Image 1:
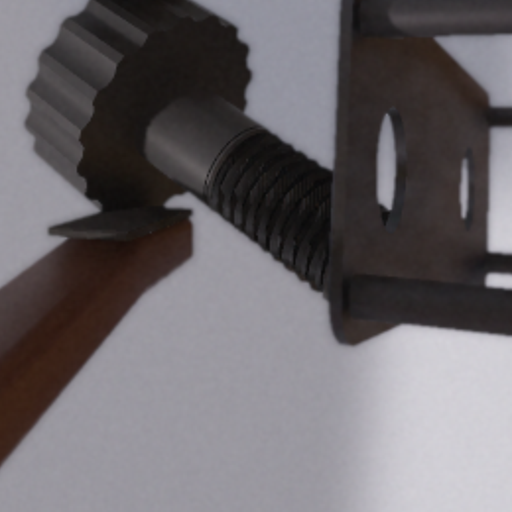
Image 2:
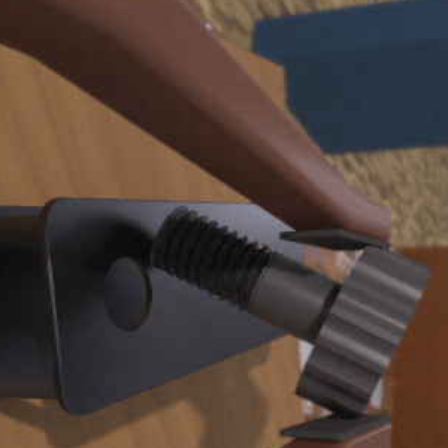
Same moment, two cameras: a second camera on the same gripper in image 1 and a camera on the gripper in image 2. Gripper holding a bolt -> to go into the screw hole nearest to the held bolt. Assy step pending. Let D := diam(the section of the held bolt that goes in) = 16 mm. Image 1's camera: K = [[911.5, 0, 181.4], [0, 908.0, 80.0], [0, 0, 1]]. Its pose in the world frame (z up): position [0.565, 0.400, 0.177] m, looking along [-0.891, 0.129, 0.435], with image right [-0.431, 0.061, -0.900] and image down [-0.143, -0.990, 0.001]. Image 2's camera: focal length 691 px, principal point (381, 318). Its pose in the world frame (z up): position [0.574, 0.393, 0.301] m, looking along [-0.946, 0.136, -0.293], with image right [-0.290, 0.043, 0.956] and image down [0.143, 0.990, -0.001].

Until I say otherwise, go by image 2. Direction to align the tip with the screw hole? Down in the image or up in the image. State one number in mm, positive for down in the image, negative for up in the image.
12.6

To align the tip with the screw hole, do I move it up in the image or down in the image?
down

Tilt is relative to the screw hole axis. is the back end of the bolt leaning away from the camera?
yes

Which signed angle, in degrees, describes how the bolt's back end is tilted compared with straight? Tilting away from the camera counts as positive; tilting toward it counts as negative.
+15°

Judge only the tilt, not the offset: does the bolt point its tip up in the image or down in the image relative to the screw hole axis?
up

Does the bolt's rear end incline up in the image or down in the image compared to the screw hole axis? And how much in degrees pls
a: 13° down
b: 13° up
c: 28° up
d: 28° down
d

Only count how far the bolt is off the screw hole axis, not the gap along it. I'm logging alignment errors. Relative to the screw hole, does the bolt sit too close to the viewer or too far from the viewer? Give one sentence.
It sits too far from the viewer.

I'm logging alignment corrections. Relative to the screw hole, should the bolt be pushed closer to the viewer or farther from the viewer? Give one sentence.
It should be pushed closer to the viewer.

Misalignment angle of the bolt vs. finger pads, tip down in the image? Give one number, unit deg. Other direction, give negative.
-26
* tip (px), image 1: (364, 259)
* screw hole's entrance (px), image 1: (380, 169)
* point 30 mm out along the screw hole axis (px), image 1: (172, 160)
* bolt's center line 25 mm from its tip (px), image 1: (239, 169)
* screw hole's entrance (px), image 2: (129, 294)
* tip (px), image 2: (167, 235)
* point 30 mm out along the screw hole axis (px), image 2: (254, 292)
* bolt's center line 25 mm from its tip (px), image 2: (267, 285)
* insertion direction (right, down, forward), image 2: [-0.96, 0.00, 0.29]
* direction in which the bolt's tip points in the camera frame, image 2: [-0.90, -0.44, 0.00]
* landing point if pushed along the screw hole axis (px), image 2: (151, 236)
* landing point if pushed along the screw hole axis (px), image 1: (394, 261)

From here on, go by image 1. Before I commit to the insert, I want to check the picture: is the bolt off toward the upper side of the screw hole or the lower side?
It's off toward the lower side in the picture.
